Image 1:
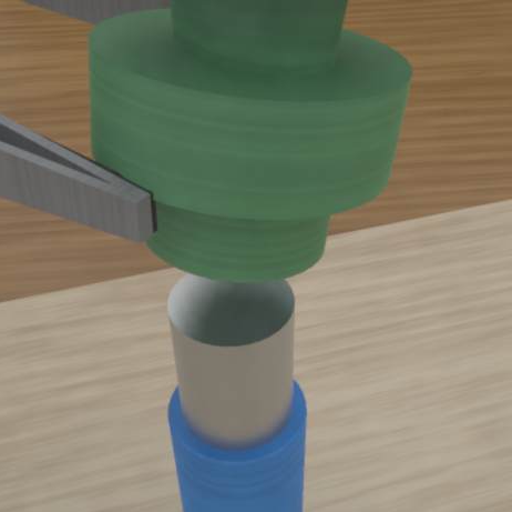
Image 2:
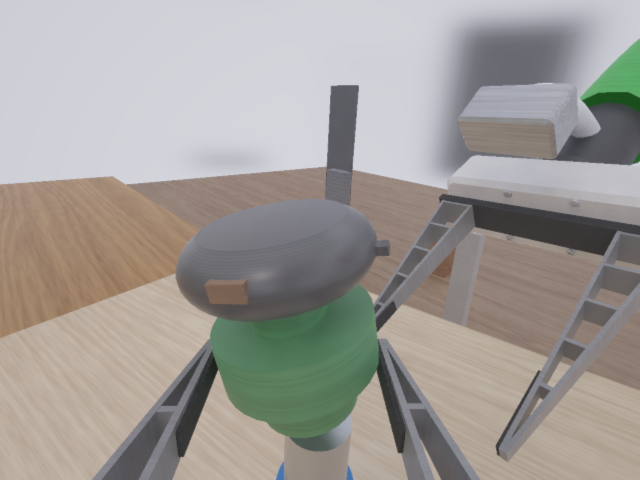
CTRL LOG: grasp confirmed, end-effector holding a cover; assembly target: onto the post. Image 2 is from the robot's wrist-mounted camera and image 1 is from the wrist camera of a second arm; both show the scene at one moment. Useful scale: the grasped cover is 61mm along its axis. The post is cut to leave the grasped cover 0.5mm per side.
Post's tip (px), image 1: (231, 301)
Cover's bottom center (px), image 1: (234, 235)
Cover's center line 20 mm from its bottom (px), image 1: (245, 123)
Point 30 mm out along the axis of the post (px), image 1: (222, 156)
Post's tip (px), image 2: (318, 420)
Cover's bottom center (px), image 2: (310, 395)
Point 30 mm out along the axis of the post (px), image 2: (322, 348)
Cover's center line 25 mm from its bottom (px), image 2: (296, 331)
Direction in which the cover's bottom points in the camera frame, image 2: [0.15, 0.93, 0.34]
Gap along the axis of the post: 12.3 mm
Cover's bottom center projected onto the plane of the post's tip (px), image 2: (308, 423)
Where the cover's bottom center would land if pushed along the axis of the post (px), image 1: (237, 288)
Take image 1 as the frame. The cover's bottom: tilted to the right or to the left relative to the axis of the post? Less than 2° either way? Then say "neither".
Left
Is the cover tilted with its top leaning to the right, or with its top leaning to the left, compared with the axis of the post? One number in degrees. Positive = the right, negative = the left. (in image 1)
7
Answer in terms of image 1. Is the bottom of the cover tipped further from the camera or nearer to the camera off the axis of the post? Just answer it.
Nearer
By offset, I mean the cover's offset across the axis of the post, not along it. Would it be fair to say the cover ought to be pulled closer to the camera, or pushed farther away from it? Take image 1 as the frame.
pulled
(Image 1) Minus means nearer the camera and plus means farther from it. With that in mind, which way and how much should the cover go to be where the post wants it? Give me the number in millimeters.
-3.3 mm
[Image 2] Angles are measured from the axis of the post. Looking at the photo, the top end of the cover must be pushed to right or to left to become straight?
right
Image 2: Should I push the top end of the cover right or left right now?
Right
